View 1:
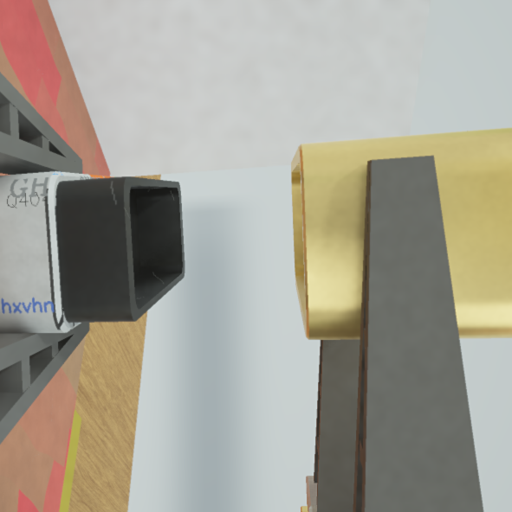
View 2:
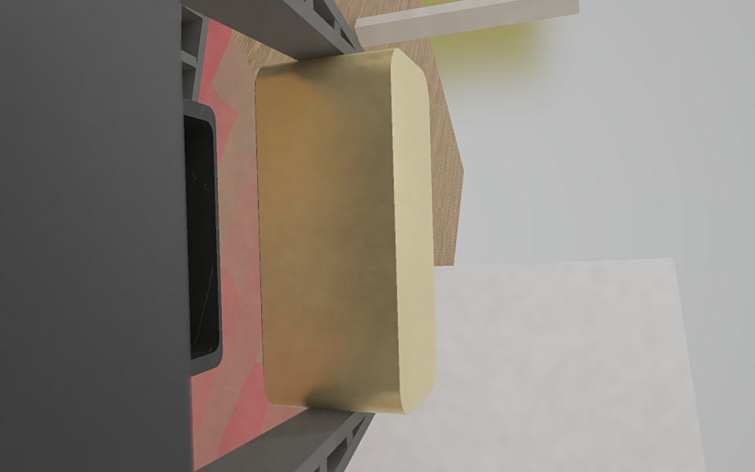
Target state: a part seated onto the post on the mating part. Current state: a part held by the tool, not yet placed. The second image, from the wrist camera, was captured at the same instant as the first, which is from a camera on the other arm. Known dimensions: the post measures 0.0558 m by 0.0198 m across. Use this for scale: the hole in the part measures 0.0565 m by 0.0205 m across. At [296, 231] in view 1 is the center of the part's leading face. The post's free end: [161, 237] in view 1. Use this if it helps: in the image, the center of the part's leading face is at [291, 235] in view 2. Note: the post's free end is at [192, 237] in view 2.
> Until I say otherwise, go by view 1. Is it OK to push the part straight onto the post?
Yes. It's lined up and straight, so guide it straight on.
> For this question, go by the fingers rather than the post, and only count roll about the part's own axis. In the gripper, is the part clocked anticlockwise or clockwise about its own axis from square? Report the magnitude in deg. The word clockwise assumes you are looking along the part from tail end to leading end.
0°
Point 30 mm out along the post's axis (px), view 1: [347, 228]
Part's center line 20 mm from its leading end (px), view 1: [430, 225]
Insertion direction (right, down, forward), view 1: [-0.97, 0.04, 0.25]
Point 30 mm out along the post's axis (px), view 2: [329, 233]
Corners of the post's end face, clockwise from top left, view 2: [155, 88], [215, 107], [223, 364], [164, 386]
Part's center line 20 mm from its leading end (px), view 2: [391, 232]
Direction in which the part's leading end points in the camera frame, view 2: [-0.95, 0.03, 0.32]
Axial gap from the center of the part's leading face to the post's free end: 2.22 cm
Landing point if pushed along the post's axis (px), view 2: [191, 237]
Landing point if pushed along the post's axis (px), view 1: [161, 238]
